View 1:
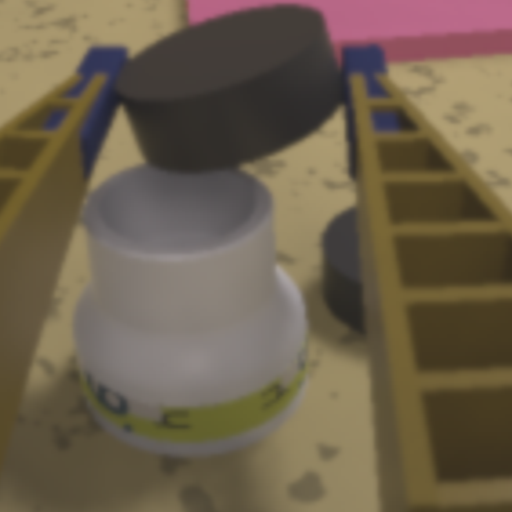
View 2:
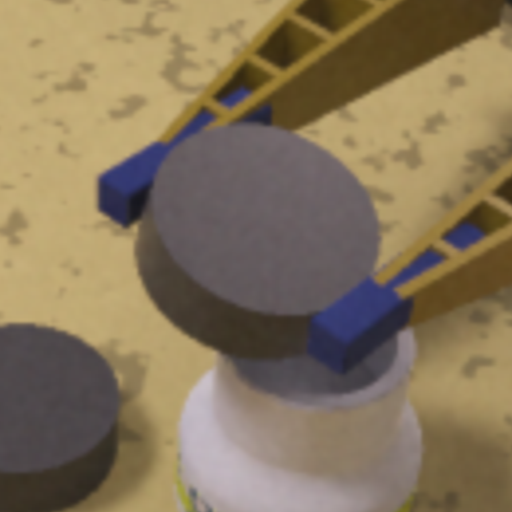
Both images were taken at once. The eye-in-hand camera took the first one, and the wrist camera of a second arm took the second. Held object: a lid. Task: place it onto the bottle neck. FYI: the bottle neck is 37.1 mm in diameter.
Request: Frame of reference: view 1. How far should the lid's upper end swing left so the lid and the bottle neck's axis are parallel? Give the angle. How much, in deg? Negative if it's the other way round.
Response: -15
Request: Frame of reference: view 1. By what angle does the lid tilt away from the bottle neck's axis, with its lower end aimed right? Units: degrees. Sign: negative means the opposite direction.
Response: 15
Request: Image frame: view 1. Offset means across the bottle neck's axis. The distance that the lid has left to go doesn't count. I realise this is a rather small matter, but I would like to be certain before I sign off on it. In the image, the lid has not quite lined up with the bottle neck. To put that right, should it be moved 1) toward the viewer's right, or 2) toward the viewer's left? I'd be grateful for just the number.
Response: 2
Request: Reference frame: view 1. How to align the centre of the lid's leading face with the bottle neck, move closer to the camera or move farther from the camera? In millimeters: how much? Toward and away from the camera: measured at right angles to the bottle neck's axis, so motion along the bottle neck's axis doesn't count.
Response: Closer, 6 mm
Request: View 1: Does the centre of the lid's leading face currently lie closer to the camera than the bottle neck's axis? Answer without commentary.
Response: No
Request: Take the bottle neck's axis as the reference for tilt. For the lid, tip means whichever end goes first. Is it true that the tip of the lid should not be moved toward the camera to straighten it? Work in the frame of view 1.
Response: Yes
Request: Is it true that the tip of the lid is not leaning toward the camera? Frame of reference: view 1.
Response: No
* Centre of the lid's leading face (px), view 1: (242, 118)
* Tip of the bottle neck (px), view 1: (177, 202)
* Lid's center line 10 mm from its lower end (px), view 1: (226, 71)
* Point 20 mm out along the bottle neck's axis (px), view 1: (169, 109)
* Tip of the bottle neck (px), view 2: (317, 336)
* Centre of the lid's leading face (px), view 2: (246, 264)
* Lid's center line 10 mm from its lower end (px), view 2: (260, 231)
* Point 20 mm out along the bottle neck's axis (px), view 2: (329, 256)
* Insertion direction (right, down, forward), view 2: [-0.04, 0.70, 0.71]
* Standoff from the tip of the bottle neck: 14 mm
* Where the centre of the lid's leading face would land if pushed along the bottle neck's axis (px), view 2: (240, 321)
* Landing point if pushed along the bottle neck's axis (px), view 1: (244, 183)
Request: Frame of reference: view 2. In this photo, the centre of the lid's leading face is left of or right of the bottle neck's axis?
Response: Left
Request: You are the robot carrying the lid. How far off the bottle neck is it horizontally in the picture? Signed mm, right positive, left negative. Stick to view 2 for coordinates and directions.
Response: -15 mm
